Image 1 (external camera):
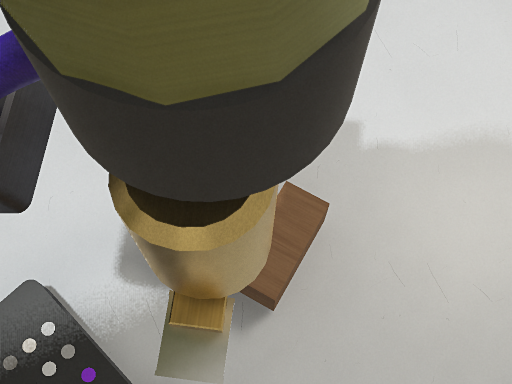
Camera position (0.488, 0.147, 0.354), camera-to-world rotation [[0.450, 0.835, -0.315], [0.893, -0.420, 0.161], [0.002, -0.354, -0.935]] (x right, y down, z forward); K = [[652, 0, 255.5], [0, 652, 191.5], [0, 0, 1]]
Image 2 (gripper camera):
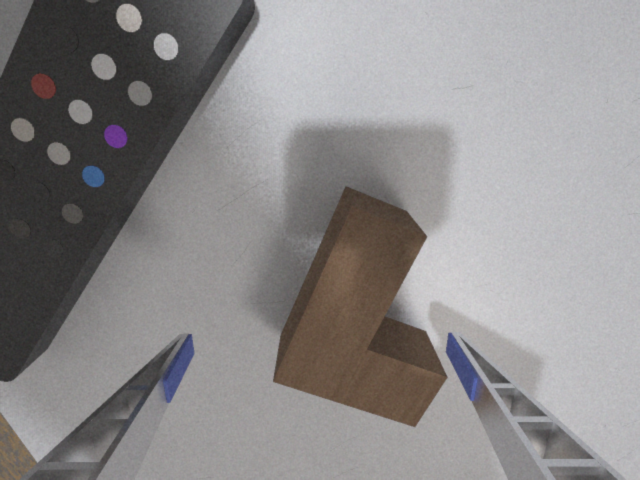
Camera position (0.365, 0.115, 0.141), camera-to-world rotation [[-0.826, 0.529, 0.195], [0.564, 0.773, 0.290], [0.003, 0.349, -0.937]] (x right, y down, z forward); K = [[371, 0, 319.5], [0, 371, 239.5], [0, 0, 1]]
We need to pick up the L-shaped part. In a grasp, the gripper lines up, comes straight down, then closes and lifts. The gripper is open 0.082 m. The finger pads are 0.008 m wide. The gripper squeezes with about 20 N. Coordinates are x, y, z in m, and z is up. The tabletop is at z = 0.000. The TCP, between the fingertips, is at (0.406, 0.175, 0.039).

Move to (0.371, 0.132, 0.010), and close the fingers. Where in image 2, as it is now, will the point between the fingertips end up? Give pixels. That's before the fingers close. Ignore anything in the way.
(334, 154)

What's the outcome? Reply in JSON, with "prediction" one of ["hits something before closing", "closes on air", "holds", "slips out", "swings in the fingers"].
{"prediction": "closes on air"}

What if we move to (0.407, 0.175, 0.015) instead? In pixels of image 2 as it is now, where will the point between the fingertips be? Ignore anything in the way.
(319, 304)

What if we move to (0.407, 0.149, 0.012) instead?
(278, 251)
